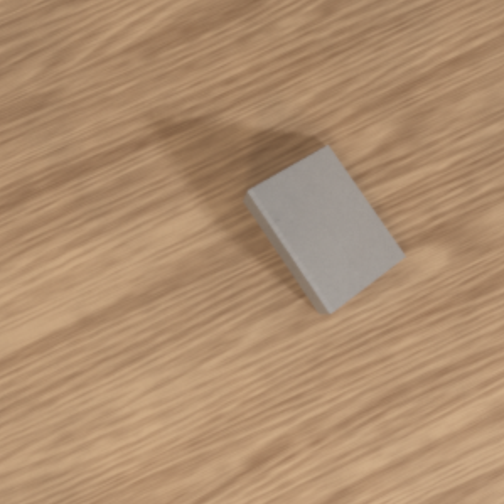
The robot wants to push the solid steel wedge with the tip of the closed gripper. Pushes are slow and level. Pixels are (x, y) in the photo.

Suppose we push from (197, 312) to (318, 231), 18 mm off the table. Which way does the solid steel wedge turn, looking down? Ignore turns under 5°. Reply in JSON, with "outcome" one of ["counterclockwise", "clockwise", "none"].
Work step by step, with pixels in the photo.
In the photo, it goes mostly right.
The center of mass is at (315, 234). Projected to the push's height, it's at (319, 231).
The push's line passes through the center of mass.
Pushing right, through the center of mass, slides it with almost no turn.
Answer: {"outcome": "none"}
